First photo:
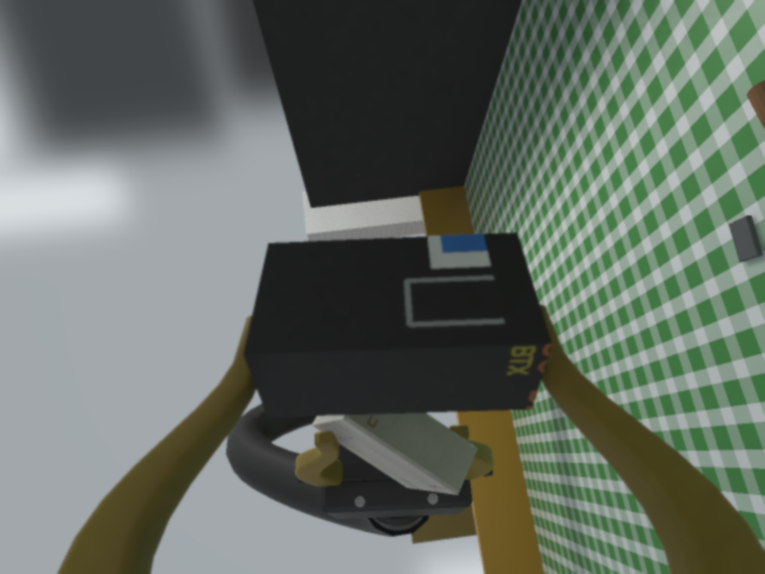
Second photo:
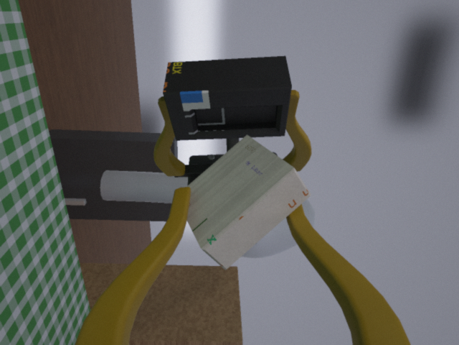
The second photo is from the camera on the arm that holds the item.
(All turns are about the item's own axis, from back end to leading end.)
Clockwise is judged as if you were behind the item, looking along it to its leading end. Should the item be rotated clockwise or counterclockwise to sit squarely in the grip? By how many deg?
Clockwise, 33 degrees
